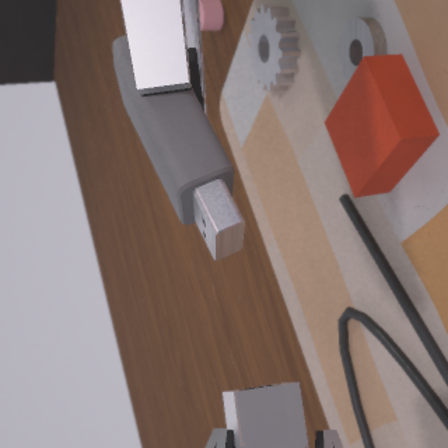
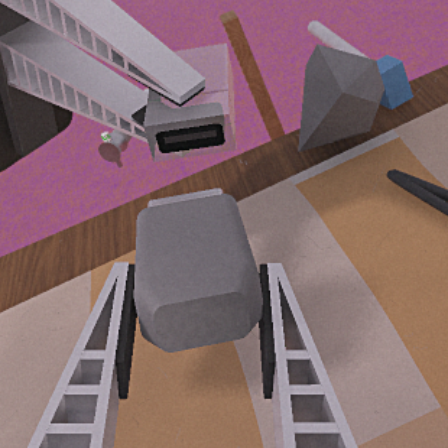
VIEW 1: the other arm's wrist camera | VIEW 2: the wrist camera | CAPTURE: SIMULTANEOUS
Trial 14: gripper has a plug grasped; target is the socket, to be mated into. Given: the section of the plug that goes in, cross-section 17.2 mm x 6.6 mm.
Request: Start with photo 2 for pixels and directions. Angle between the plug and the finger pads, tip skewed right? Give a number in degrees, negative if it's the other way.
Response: -5

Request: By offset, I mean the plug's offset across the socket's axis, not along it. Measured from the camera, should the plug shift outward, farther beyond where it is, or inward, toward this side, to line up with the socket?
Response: Outward

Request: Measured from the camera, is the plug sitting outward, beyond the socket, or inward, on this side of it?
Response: Inward

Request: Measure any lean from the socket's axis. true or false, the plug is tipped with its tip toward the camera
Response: false

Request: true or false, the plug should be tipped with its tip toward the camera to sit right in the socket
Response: true

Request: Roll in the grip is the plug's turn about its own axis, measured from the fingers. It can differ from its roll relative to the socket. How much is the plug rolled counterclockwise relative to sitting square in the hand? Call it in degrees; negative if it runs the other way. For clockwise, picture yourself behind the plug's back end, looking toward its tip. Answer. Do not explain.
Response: 9

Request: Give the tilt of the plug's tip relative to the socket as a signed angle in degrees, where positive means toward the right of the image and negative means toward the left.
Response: -4°

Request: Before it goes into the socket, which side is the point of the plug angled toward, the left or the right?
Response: It's angled toward the left.

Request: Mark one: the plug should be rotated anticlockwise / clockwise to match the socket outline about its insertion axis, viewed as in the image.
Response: anticlockwise
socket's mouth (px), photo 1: [258, 387]
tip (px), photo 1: [229, 242]
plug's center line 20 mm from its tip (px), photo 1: [187, 159]
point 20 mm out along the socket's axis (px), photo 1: [244, 284]
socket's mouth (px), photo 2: [190, 138]
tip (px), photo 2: [187, 207]
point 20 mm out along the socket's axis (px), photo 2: [187, 188]
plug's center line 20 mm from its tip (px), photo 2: [192, 246]
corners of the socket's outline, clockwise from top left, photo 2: [154, 132], [221, 122], [226, 144], [160, 154]
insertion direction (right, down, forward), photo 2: [-0.02, -0.52, 0.85]
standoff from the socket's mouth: 29 mm
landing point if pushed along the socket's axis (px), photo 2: [190, 132]
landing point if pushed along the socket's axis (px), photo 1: [248, 388]
